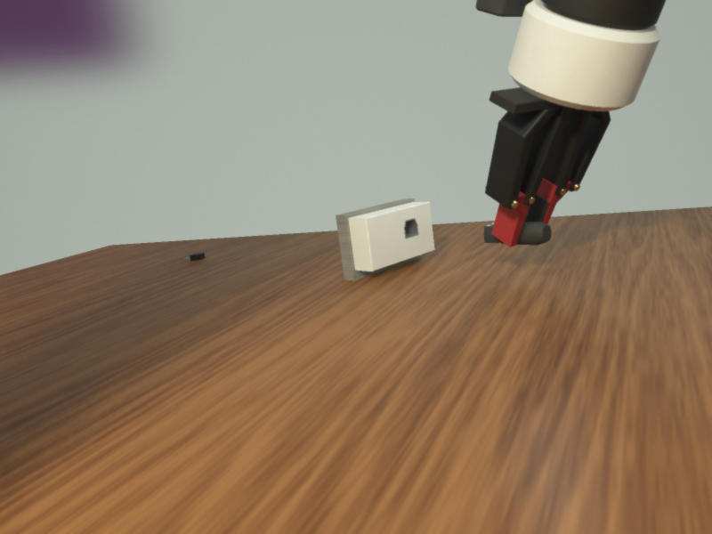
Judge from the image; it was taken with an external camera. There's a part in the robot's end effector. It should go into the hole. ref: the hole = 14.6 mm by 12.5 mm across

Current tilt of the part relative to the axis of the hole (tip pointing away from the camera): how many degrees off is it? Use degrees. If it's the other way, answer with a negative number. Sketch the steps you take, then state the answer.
If it were straight, the part would be seen about 56° from end-on
It's seen about 56° from end-on
Its rear end leans 56 - 56 = 0°
=> 0
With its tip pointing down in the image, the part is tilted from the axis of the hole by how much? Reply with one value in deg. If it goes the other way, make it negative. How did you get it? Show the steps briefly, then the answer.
Tip at x=489, y=232
30 mm back along its center line: x=526, y=233
If it were straight, that would be at x=526, y=233
The difference has a component of 0.0 px up in the image
At about 1.48 px/mm, that's 0.0 / 1.48 = 0.0 mm
Its rear end leans asin(0.0 / 30) = 0° that way
=> 0
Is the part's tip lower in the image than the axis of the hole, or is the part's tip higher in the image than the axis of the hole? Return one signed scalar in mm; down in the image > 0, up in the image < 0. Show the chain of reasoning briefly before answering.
Tip at x=489, y=232, hole at x=411, y=228
Gap along the axis ≈ 73.5 mm
Pushed straight in, it lands at x=411, y=230
Its miss has a component of 2.8 px down in the image
Scale that way ≈ 1.26 px/mm
Offset = 2.8 / 1.26 = 2.2 mm
=> 2.2
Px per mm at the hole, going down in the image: 1.3
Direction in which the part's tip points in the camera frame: [-0.69, -0.06, 0.72]
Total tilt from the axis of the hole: 0°
